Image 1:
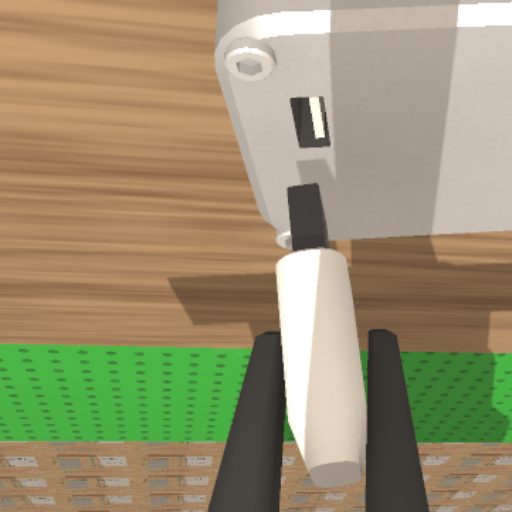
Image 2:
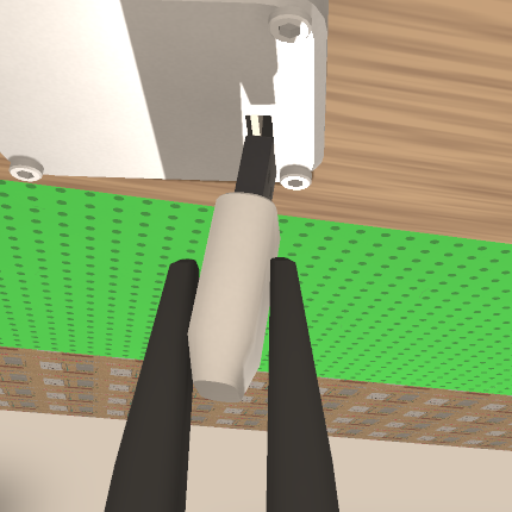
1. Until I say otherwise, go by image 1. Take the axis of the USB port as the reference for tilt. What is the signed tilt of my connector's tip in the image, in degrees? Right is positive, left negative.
-5.2°

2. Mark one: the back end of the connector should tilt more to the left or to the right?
left

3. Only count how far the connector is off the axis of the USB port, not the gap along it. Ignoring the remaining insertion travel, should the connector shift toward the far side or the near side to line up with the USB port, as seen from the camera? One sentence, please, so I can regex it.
It should shift toward the near side.

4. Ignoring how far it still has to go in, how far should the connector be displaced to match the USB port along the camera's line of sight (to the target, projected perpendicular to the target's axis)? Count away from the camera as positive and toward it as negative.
-8.1 mm
